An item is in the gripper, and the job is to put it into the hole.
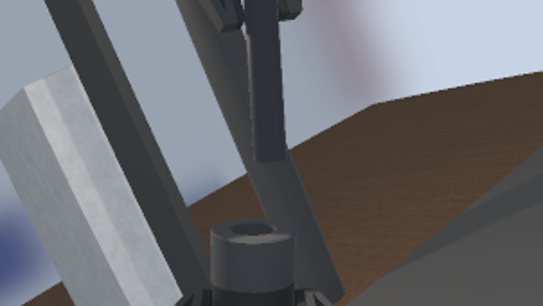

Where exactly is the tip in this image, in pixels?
(270, 159)
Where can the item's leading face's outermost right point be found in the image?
(286, 158)
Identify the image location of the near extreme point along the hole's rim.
(253, 235)
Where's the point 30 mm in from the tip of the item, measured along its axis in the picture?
(261, 17)
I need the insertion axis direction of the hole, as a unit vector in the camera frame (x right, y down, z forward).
[0.00, 0.94, 0.35]
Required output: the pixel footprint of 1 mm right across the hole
4.8
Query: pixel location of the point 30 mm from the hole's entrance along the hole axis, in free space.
(253, 85)
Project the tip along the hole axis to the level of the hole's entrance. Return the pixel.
(270, 223)
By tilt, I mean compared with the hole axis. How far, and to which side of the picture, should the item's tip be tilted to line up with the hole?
4° to the left
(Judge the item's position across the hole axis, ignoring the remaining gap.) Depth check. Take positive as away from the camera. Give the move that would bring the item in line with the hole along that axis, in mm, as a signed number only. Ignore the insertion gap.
-4.4
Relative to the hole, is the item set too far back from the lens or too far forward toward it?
Too far back from the lens, 4.4 mm.
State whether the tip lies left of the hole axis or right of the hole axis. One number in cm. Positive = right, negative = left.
0.35
